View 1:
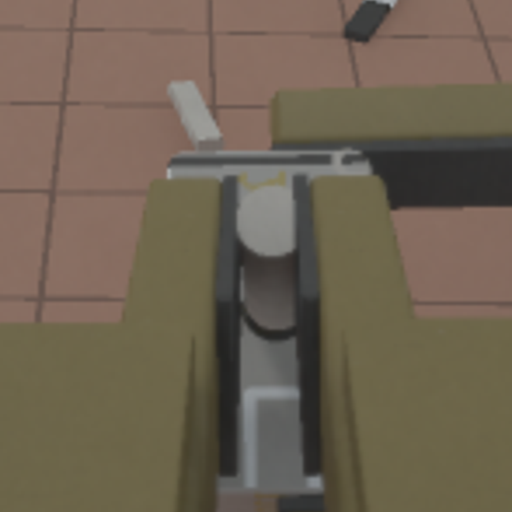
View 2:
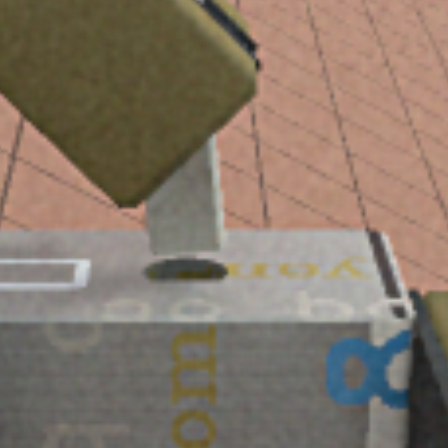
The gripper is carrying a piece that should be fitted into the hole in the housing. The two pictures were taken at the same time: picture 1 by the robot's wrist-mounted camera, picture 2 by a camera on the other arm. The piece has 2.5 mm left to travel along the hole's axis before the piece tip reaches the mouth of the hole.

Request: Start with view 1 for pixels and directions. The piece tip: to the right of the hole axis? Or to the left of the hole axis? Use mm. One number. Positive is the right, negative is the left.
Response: 0

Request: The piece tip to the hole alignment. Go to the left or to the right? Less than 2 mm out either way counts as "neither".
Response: neither

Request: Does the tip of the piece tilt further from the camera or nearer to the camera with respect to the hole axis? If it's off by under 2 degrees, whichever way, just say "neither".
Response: Further

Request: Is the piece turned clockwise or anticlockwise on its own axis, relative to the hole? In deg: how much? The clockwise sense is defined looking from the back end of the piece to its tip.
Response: 0 degrees
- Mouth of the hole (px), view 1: (276, 308)
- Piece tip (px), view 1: (276, 298)
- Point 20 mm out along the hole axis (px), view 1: (275, 235)
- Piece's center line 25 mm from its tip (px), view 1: (272, 225)
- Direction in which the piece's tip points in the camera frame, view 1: [0.03, 0.47, 0.88]
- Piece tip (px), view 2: (188, 246)
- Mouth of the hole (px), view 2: (186, 271)
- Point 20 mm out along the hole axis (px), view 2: (186, 61)
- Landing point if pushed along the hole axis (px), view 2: (188, 272)
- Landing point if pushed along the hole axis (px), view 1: (276, 306)
